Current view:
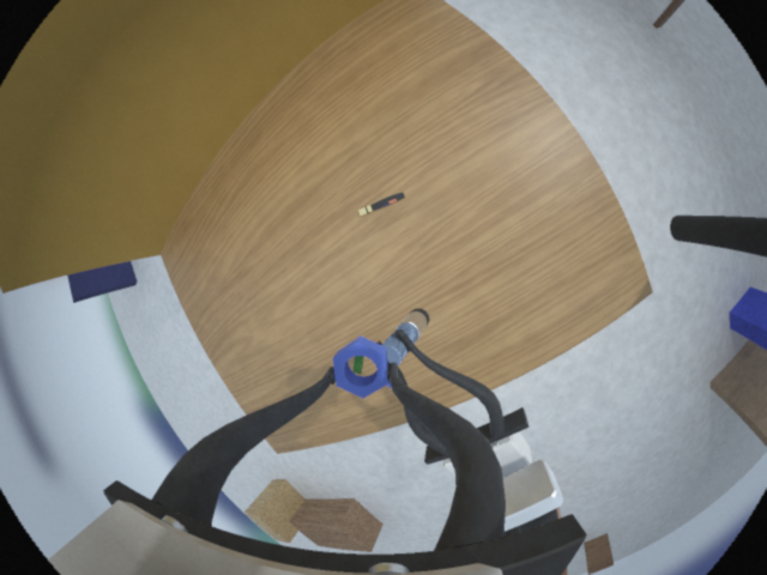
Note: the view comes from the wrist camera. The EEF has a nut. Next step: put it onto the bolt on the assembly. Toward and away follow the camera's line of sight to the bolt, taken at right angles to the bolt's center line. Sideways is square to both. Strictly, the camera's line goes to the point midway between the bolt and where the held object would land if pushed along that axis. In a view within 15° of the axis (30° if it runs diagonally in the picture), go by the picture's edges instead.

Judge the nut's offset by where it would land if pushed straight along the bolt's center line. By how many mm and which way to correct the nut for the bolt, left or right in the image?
8.3 mm right
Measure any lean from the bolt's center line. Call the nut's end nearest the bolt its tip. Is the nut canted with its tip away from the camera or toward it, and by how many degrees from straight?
Tip away from the camera, 16.4°
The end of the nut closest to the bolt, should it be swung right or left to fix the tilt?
It should be swung right.
